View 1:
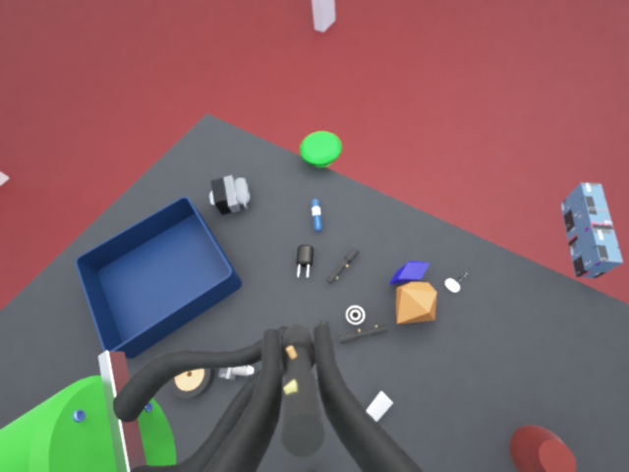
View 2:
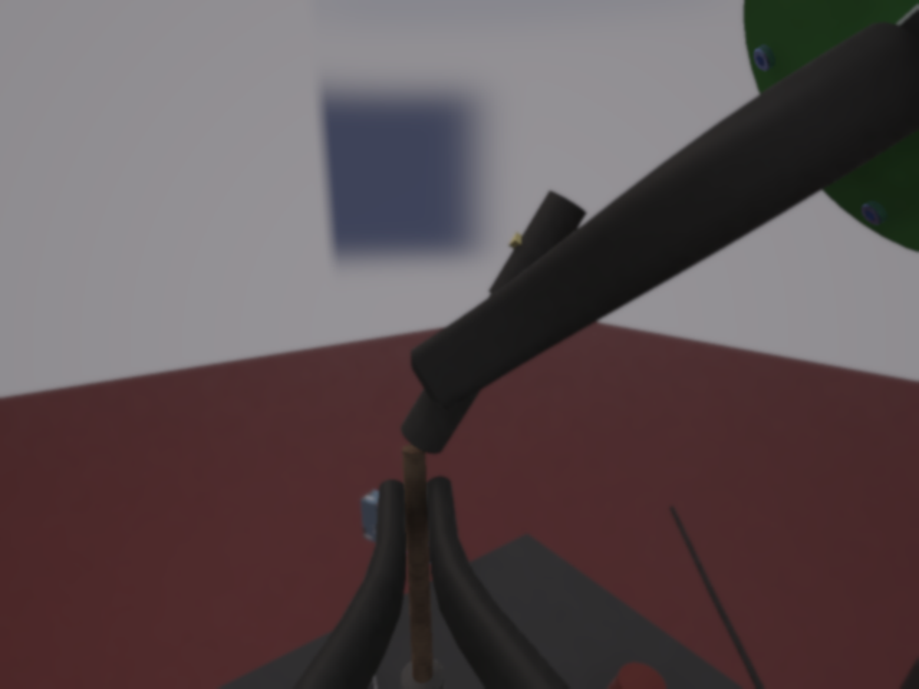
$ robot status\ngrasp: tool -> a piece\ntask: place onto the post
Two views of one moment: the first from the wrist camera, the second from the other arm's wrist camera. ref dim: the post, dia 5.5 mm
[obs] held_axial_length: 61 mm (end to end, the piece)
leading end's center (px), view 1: (297, 338)
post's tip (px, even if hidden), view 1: (302, 333)
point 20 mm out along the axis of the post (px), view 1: (295, 319)
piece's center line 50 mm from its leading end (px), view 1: (301, 408)
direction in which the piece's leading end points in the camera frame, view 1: [-0.07, -0.03, 1.00]
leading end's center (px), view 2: (421, 438)
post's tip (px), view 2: (413, 448)
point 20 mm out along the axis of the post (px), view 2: (410, 366)
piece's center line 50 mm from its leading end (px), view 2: (539, 248)
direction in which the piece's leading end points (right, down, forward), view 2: [-0.51, 0.83, 0.23]
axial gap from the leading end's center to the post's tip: 3.3 mm
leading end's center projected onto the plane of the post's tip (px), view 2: (421, 452)
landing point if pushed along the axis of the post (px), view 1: (298, 340)
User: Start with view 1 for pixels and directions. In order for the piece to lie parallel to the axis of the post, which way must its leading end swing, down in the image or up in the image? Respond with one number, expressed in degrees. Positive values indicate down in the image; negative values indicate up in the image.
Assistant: +30.4
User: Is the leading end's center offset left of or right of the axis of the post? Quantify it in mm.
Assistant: left, 1.4 mm
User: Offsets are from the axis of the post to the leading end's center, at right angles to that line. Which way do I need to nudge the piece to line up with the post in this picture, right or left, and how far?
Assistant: Right, 1.4 mm
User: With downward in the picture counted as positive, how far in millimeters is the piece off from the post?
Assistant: +2.7 mm
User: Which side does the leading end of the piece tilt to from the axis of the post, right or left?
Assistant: left
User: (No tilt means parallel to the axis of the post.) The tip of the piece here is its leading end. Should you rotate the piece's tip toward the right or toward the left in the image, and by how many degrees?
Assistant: Toward the right, 7.7°
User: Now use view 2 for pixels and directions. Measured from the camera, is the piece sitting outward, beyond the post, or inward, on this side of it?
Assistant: Inward
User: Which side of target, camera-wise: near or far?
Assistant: Near.
